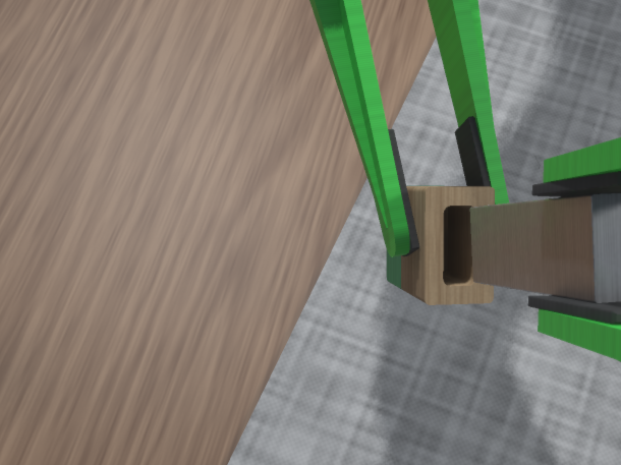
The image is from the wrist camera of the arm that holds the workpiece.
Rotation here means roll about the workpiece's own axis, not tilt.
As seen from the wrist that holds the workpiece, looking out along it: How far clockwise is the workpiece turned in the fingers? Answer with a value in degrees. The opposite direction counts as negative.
-5
